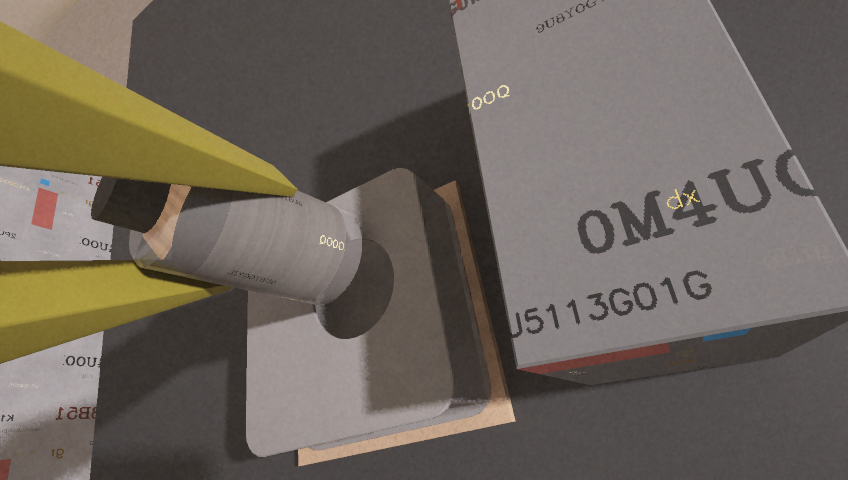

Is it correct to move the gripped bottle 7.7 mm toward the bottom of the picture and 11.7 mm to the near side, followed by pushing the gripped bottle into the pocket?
No. Tilt the gripped bottle's rear end 4° toward the top of the picture and 10° to the near side, pivoting on its leading end. Then make that move, and push it straight in.
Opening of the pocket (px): (351, 287)
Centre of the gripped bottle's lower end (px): (332, 258)
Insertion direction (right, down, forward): [0.48, 0.31, 0.82]
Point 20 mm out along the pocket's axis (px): (314, 273)
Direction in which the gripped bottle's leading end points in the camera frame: [0.63, 0.28, 0.72]
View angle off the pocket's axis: 42°
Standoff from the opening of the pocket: 3.1 mm
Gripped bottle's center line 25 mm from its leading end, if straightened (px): (283, 237)
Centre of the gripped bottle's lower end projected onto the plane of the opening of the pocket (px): (337, 260)
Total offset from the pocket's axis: 14.0 mm
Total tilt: 10°
